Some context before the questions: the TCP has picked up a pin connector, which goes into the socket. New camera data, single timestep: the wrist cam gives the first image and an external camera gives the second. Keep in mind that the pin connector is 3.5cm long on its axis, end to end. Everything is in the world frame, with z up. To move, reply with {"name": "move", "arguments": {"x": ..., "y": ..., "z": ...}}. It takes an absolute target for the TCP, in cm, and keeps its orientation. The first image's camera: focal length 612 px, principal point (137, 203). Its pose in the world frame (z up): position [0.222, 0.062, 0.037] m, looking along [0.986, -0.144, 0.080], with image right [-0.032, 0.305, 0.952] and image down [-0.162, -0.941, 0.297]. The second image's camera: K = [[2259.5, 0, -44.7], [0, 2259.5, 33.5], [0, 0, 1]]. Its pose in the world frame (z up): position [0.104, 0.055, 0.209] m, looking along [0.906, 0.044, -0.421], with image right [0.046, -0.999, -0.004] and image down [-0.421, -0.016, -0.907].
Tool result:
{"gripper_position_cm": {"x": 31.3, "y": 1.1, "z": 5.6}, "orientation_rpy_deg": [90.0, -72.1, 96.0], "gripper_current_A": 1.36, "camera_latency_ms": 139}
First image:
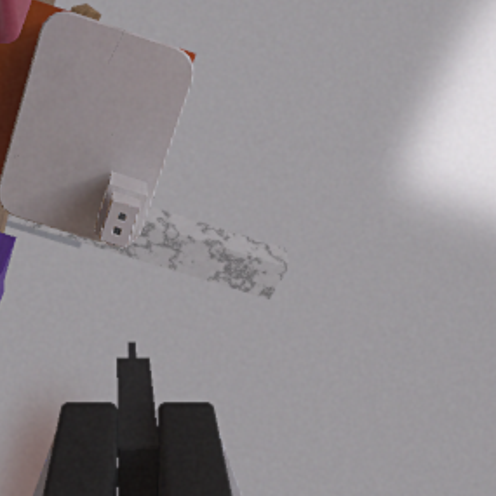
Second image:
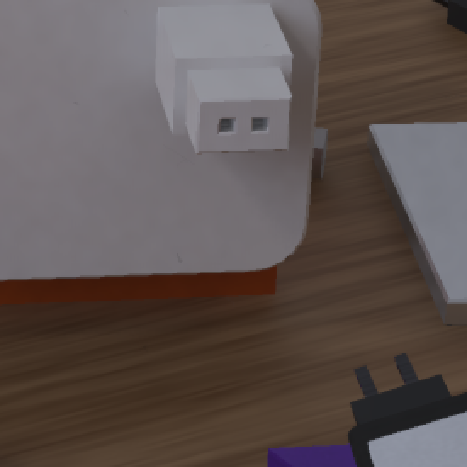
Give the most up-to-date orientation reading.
[90.0, -72.1, 96.0]
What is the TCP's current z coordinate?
5.6
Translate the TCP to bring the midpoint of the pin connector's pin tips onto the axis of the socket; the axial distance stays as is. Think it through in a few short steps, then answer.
Now at {"x": 31.3, "y": 1.1, "z": 5.6}
Move by {"x": 0.0, "y": 0.3, "z": -0.6}
x: 31.3 + 0.0 = 31.3
y: 1.1 + 0.3 = 1.4
z: 5.6 - 0.6 = 5.0
Answer: {"name": "move", "arguments": {"x": 31.3, "y": 1.4, "z": 5.0}}
